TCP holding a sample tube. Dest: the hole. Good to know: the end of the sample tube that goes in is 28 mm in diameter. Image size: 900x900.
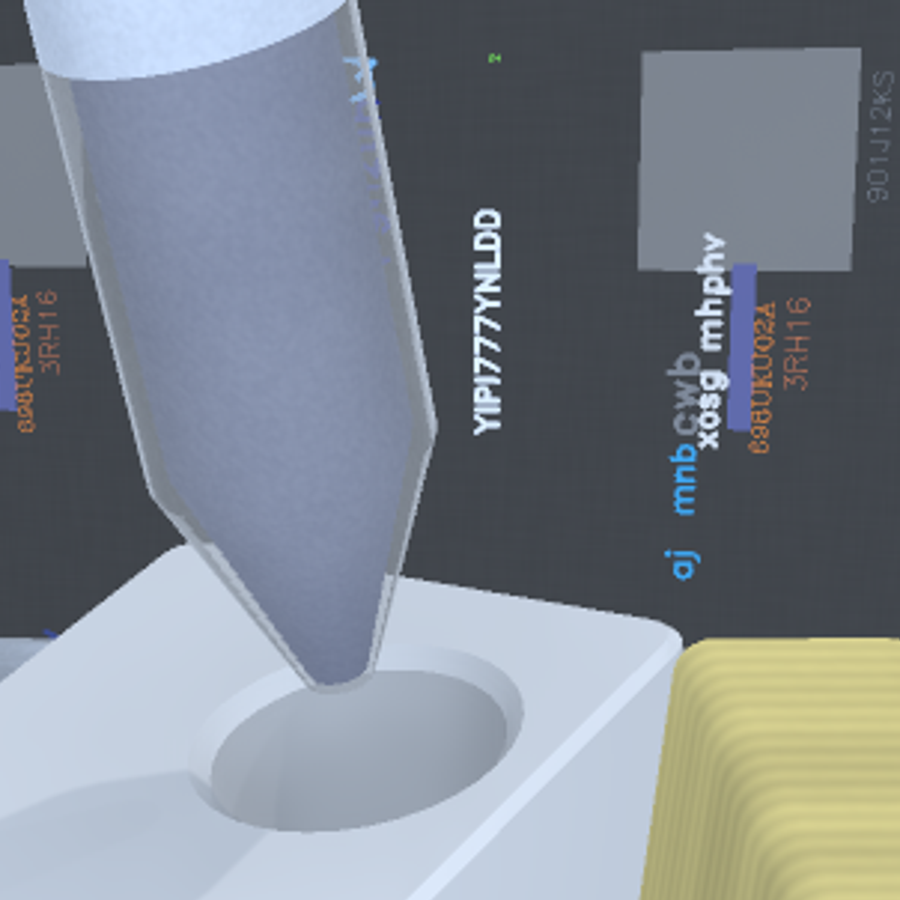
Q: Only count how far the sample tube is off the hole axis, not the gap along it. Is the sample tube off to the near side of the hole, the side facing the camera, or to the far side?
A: near
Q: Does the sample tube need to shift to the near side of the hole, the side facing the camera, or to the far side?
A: far
